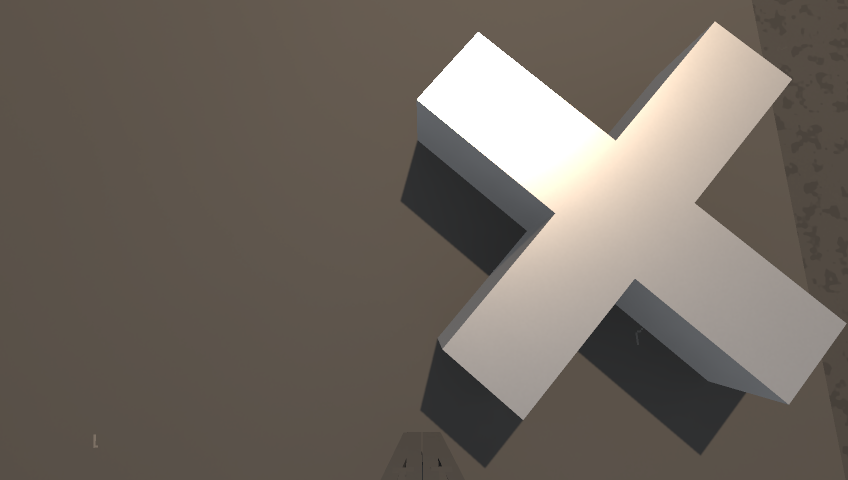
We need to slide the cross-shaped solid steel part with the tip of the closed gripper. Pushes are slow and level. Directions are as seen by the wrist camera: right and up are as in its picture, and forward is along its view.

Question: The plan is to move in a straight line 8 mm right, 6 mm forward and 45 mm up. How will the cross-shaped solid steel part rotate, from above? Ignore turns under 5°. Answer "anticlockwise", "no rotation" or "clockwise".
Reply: clockwise
